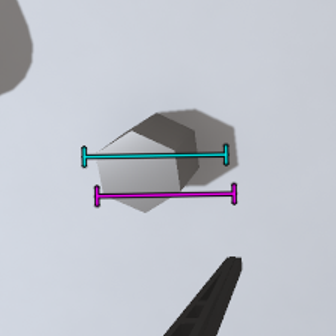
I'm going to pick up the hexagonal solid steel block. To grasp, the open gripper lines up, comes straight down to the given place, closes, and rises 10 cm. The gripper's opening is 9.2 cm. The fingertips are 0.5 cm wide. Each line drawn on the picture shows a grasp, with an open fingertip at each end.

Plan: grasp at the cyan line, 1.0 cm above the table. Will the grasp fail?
No
